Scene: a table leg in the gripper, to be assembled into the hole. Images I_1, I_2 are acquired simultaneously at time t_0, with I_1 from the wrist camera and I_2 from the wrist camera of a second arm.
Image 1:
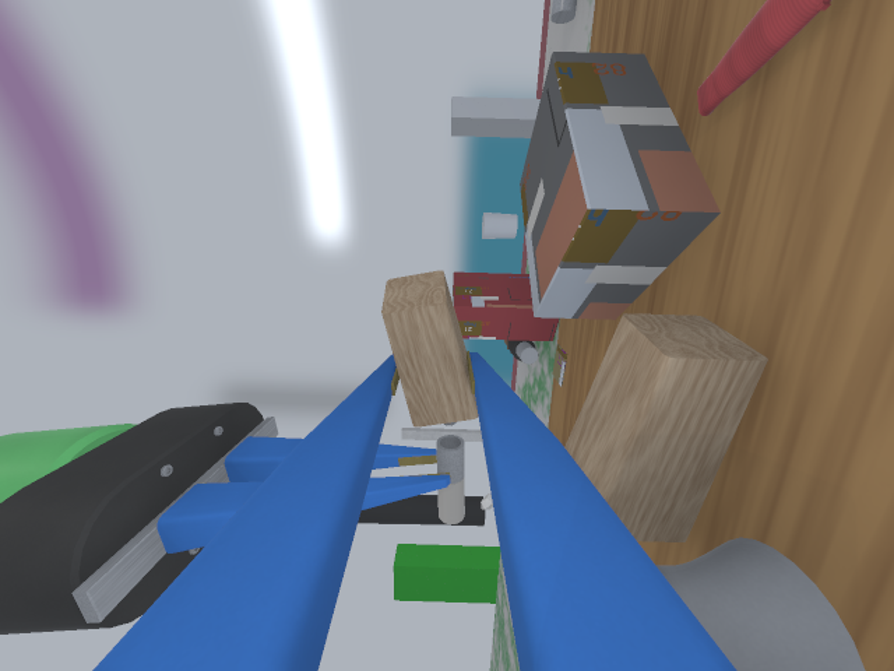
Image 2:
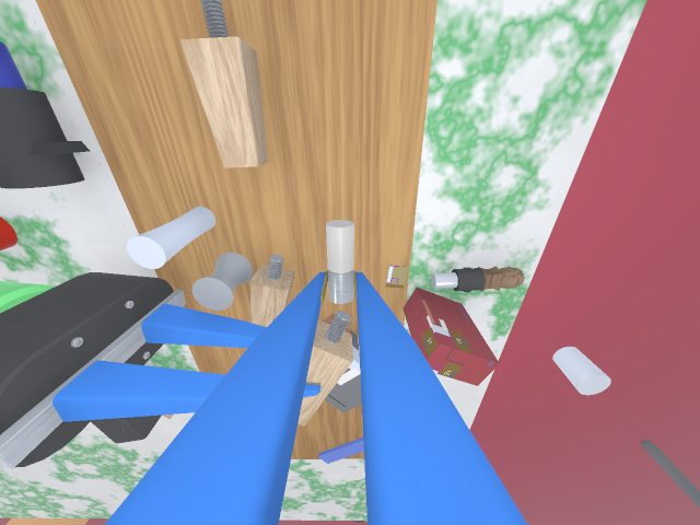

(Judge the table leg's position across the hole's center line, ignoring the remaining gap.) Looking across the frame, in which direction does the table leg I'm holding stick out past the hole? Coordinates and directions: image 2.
To the right.

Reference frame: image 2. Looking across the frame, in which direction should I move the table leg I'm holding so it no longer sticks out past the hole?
To the left.

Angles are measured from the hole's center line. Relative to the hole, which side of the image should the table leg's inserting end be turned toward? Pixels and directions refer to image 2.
Left

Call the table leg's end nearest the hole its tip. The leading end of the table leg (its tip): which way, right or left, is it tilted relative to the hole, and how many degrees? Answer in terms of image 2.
Right, 27°

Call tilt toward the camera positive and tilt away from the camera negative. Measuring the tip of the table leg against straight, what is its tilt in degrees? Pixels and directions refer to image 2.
-8°

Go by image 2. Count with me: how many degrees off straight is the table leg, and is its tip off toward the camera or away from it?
8 degrees, away from the camera.
